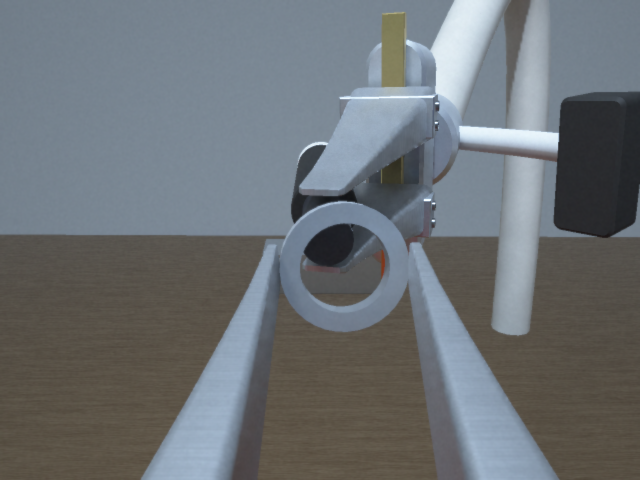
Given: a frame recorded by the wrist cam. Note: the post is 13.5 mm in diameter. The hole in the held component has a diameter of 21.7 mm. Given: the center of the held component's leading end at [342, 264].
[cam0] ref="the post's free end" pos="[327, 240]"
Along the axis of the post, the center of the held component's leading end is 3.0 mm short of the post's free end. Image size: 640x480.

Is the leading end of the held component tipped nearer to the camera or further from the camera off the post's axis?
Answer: further
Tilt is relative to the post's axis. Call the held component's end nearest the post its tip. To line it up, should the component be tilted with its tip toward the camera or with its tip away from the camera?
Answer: Tilt it 9° with its tip toward the camera.
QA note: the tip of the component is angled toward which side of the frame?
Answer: Left
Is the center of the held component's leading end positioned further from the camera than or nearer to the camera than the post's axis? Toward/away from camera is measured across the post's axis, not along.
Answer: further
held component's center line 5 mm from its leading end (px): [344, 267]
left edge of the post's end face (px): [300, 243]
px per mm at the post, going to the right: 4.0
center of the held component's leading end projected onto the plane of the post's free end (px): [341, 260]
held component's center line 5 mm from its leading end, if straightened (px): [343, 271]
